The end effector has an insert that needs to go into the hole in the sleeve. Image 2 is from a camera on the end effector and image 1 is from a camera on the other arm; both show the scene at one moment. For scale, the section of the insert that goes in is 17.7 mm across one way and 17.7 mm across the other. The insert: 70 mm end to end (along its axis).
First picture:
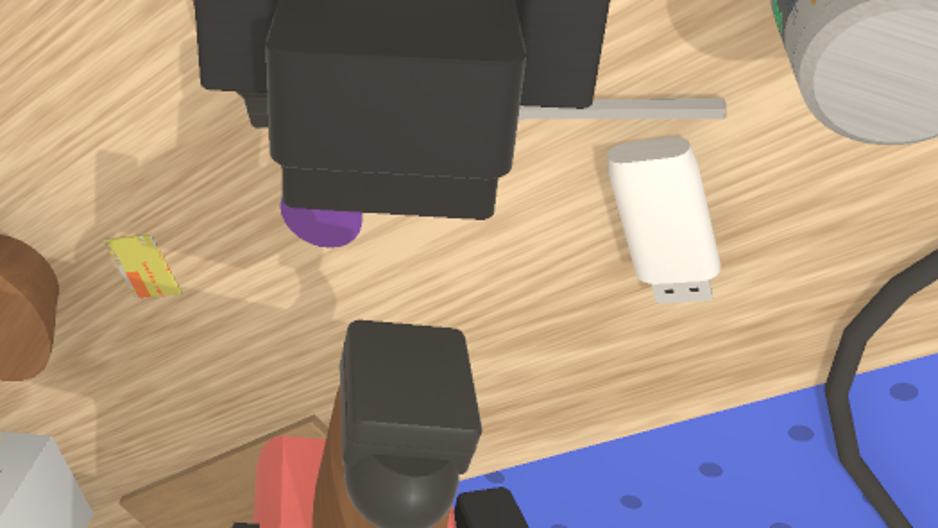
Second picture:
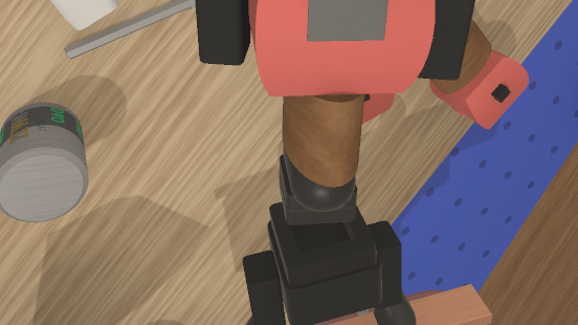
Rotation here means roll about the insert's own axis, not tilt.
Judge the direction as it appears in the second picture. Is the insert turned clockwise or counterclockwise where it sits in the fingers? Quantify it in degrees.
counterclockwise, 13 deg
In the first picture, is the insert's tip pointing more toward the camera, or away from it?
toward
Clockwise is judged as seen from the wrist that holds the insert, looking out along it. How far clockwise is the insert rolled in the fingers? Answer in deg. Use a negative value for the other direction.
-13
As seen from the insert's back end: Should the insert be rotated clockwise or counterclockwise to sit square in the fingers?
clockwise
